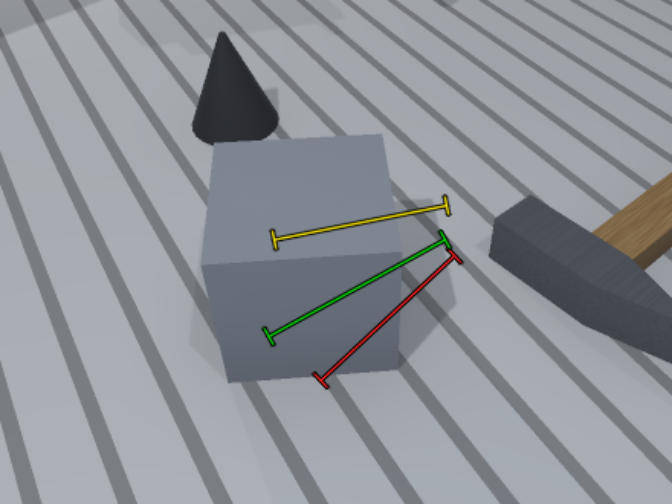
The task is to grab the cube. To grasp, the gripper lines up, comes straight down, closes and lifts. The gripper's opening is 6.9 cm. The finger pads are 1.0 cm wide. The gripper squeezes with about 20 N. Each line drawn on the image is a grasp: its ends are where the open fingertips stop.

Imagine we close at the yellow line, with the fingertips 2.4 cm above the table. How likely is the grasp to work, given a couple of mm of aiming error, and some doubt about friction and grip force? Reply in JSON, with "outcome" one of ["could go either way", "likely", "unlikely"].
{"outcome": "unlikely"}
